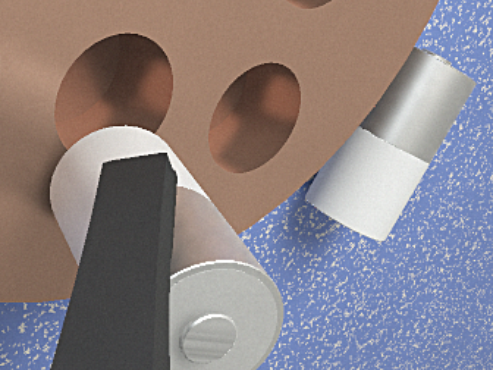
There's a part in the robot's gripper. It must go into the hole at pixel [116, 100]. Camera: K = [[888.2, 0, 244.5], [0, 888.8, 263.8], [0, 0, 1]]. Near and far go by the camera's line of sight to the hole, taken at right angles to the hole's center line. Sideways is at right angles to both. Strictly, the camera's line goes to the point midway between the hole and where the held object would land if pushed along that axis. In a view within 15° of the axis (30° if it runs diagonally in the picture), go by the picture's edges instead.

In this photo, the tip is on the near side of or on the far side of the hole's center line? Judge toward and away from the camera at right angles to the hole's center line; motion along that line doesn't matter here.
far side
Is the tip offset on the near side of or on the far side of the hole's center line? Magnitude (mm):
far side, 8.8 mm
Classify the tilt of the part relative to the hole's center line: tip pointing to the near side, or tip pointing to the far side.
far side
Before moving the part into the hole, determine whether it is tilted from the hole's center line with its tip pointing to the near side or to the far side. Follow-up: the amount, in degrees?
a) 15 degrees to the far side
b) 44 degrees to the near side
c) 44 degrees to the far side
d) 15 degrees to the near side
a
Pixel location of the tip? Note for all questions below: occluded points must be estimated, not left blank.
[116, 187]
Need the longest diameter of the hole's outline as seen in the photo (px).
139 px
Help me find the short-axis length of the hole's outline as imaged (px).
107 px
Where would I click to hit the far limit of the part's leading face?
[159, 222]
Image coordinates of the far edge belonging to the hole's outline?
[154, 133]
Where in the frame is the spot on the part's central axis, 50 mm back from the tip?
[207, 335]
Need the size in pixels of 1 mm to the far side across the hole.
4.1
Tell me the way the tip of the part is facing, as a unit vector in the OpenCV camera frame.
[-0.39, -0.51, 0.77]
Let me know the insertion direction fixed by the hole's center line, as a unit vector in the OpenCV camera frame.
[-0.63, -0.51, 0.59]
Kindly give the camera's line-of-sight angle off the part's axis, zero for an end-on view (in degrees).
31 degrees
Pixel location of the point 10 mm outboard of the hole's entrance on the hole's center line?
[146, 122]
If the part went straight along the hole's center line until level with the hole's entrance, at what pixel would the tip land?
[101, 175]
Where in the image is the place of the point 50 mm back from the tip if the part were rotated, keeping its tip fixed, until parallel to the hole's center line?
[284, 328]
